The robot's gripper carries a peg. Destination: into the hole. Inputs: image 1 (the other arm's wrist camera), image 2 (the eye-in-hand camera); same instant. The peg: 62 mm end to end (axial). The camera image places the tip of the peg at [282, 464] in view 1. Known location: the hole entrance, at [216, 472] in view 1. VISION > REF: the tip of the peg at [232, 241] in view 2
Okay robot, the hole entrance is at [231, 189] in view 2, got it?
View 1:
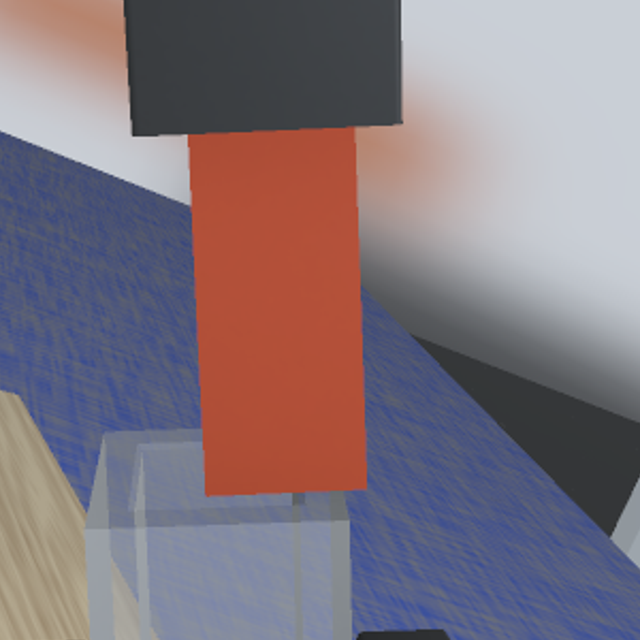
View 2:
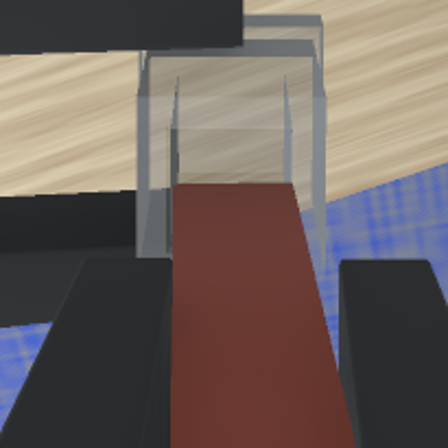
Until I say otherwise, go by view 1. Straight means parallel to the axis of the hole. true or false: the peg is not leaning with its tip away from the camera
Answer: true
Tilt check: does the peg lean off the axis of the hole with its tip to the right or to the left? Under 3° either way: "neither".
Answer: neither
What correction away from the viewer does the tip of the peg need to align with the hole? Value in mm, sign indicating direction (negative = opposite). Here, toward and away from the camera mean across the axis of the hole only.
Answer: -0.3
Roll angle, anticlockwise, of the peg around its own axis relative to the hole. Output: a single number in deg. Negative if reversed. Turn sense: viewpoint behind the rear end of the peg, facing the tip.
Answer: 0
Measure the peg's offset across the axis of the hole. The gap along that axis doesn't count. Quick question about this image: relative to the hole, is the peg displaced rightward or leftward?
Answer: It's displaced rightward.
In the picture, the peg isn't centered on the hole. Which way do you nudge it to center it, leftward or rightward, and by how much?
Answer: Leftward, 5.9 mm
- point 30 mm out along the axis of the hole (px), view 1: [204, 140]
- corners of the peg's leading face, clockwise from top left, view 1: [206, 441], [351, 435], [367, 489], [205, 496]
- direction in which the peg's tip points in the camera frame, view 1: [0.05, 0.99, 0.13]
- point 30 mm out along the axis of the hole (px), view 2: [231, 300]
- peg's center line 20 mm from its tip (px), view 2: [240, 314]
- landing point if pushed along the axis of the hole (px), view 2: [232, 239]
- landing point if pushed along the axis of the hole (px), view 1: [282, 469]
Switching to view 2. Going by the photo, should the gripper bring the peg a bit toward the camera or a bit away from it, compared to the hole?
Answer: A bit toward the camera, 5.9 mm.
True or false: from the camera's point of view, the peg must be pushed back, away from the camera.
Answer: False
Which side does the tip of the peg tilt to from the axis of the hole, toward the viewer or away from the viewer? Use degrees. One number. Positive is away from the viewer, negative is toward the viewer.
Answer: 1
